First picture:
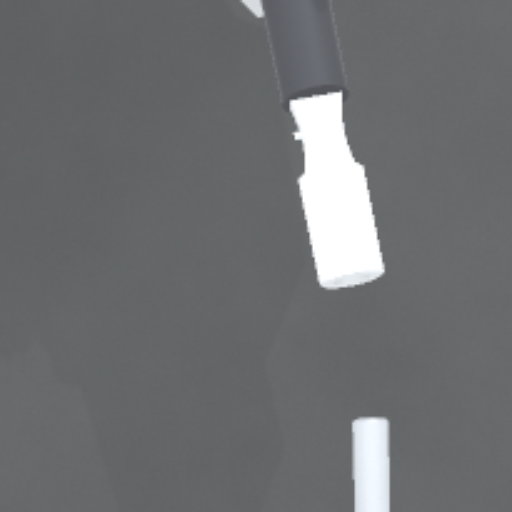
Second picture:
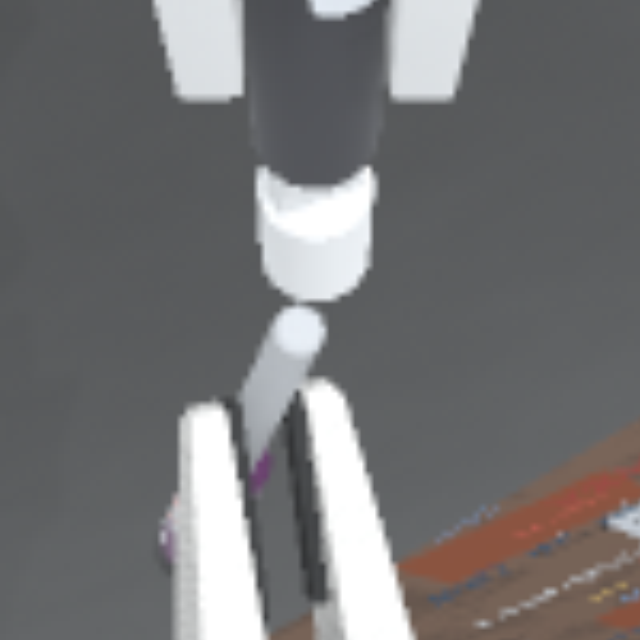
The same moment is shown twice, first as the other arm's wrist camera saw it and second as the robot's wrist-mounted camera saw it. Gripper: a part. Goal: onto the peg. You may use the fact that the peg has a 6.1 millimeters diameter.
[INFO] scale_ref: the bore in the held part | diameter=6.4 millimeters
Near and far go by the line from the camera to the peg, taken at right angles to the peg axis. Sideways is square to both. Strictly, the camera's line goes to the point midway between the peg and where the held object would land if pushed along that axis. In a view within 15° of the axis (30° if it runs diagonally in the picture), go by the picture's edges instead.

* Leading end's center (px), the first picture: [352, 279]
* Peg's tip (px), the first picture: [370, 418]
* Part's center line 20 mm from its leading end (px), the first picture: [328, 162]
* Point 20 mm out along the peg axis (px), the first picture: [367, 300]
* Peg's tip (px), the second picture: [300, 328]
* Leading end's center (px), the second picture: [315, 251]
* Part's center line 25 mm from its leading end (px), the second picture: [315, 155]
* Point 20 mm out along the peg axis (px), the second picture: [332, 264]
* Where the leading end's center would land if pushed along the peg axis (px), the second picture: [278, 329]
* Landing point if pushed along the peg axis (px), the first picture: [355, 419]

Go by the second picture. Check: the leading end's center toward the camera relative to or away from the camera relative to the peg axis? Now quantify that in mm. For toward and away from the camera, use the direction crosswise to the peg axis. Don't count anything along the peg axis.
Toward, 1.3 mm

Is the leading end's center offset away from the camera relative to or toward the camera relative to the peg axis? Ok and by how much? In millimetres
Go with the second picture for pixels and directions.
Toward, 1.3 mm

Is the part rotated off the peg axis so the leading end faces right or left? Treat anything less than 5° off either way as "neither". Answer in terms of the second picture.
Right

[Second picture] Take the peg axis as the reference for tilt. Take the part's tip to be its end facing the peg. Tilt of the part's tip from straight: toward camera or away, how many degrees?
Away, 5°

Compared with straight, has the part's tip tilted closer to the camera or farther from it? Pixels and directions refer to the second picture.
Farther from the camera.

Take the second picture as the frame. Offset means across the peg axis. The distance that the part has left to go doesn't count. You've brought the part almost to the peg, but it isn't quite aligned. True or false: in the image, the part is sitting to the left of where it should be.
True

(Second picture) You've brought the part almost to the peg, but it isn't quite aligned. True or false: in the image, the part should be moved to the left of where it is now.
False
